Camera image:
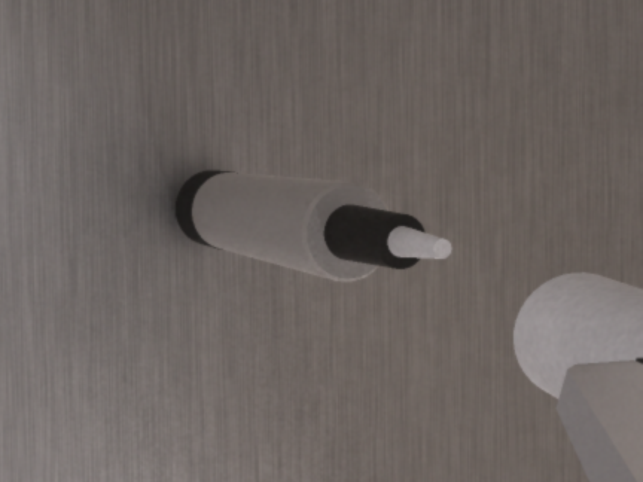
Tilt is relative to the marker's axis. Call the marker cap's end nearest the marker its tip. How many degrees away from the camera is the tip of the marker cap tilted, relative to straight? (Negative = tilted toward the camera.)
12°

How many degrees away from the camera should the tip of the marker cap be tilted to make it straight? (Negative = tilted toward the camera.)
-12°

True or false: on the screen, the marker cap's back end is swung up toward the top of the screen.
False

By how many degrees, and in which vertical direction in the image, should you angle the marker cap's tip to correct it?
5° down

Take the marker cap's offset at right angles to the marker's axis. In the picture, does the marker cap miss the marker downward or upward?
It misses downward in the picture.

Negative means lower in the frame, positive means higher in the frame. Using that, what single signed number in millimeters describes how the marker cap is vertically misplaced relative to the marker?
-6.6 mm

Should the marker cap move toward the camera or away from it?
away
